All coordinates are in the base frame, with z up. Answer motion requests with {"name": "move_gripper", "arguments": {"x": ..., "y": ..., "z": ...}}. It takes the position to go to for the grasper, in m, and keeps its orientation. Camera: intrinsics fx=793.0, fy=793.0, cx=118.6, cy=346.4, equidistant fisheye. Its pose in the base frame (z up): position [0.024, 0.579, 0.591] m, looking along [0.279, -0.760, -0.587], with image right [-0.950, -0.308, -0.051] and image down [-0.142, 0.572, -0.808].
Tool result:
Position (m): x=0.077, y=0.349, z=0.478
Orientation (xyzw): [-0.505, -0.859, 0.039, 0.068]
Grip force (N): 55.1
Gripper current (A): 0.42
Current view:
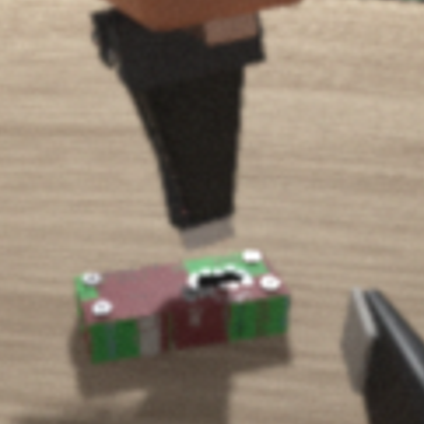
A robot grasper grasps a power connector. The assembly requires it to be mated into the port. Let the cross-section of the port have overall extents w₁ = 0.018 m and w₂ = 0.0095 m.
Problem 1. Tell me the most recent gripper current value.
0.42 A
